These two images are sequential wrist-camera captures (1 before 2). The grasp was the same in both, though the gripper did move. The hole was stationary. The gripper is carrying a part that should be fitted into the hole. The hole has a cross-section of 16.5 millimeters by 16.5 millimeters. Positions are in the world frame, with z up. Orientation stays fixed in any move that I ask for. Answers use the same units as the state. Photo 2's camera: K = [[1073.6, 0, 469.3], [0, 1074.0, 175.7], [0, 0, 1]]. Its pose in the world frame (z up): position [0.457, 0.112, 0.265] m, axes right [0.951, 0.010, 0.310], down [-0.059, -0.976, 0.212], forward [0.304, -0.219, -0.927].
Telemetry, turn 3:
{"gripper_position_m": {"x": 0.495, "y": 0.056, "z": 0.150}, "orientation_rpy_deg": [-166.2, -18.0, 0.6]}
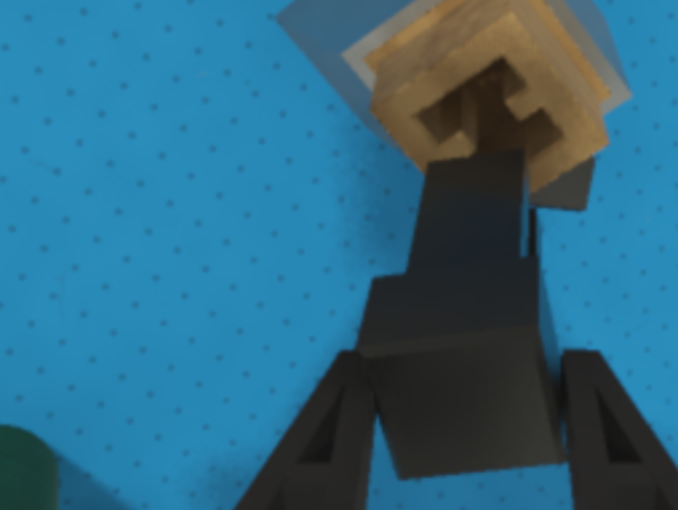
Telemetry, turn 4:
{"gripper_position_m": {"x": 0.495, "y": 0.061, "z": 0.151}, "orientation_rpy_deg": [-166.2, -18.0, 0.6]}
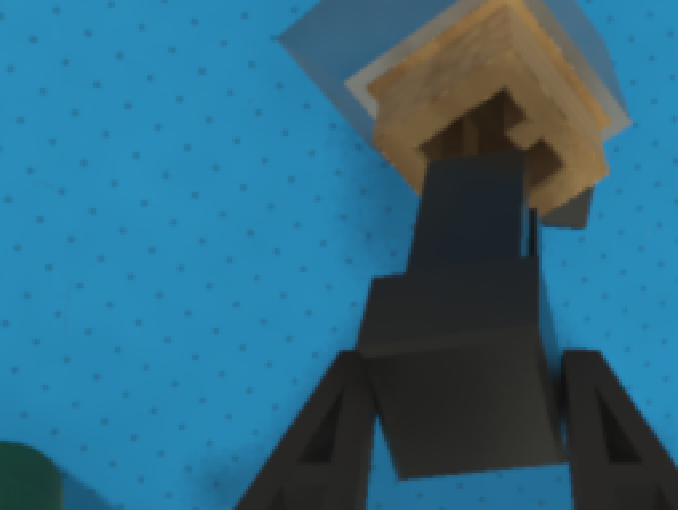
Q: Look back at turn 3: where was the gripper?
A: {"x": 0.495, "y": 0.056, "z": 0.150}

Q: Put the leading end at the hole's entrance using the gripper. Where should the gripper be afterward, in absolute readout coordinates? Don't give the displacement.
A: {"x": 0.498, "y": 0.065, "z": 0.144}

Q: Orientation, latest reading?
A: [-166.2, -18.0, 0.6]
